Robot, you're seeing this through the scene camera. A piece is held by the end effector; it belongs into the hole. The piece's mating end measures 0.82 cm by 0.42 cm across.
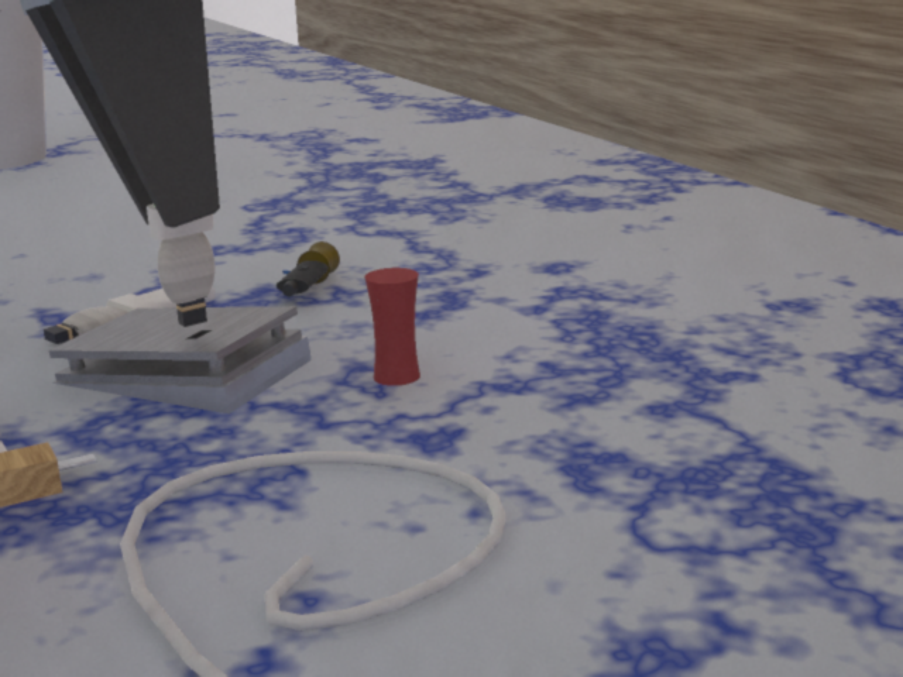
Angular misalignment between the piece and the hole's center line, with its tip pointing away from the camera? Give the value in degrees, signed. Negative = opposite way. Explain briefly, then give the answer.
If it were straight, the piece would be seen about 76° from end-on
It's seen about 72° from end-on
Its back end leans 76 - 72 = 4° toward the camera, so its tip points away from the camera
Answer: 4
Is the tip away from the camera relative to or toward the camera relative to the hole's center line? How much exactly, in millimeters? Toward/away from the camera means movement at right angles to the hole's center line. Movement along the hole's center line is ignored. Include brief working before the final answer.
Tip at (193, 323), hole at (198, 334)
Gap along the axis ≈ 4.5 mm
Pushed straight in, it lands at (195, 336)
Its miss has a component of 0.8 px toward the camera
Scale that way ≈ 0.78 px/mm
Offset = 0.8 / 0.78 = 1.0 mm
Answer: Toward, 1.0 mm
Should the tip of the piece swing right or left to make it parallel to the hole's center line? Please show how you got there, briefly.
Tip at (193, 323)
30 mm back along its center line: (182, 233)
If it were straight, that would be at (173, 233)
The difference has a component of 8.9 px right
At about 3.22 px/mm, that's 8.9 / 3.22 = 2.8 mm
Its back end leans asin(2.8 / 30) = 5° that way, so its tip points left
Answer: Right
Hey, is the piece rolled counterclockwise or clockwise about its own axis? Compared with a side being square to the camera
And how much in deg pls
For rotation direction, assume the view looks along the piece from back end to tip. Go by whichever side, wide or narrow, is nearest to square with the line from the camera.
Counterclockwise, 24 deg
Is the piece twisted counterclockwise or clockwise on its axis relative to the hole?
Clockwise
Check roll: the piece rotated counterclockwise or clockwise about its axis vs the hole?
Clockwise
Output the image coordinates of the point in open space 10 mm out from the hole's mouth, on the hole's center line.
(192, 305)
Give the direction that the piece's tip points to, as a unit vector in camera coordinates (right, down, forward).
[0.04, 0.94, 0.33]
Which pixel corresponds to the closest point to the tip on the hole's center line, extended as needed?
(195, 321)
